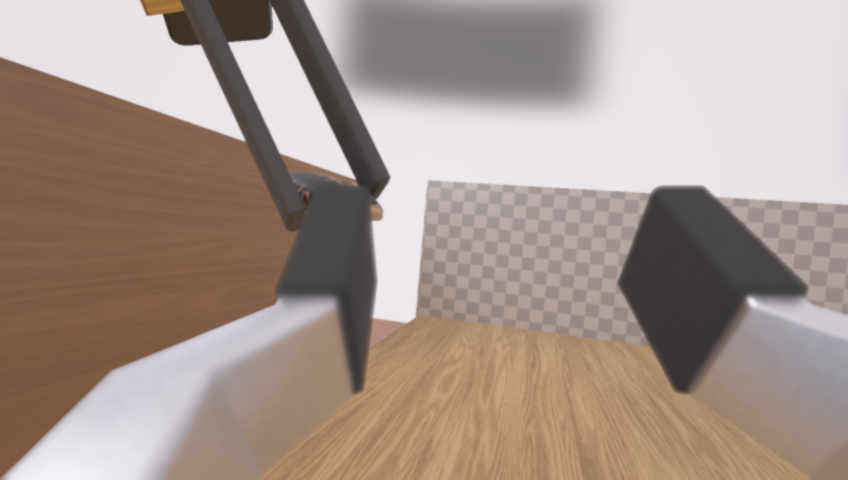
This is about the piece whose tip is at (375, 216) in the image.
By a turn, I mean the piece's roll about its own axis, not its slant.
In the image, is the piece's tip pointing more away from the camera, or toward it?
Toward

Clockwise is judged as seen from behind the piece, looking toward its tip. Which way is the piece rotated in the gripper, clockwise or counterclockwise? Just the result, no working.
Counterclockwise
